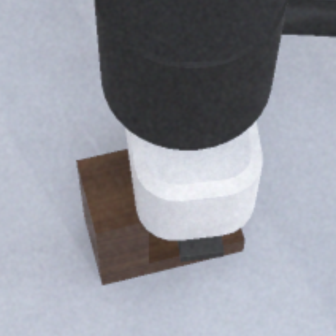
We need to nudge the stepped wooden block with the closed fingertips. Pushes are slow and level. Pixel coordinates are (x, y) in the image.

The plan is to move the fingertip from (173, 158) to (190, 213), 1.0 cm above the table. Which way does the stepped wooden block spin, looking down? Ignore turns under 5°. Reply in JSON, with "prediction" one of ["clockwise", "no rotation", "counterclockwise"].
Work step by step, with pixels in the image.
In the image, it goes mostly down.
The center of mass is at (137, 221). Projected to the push's height, it's at (137, 232).
The push's line passes right of the center of mass.
Pushing down, right of the center of mass, turns it clockwise.
Answer: {"prediction": "clockwise"}
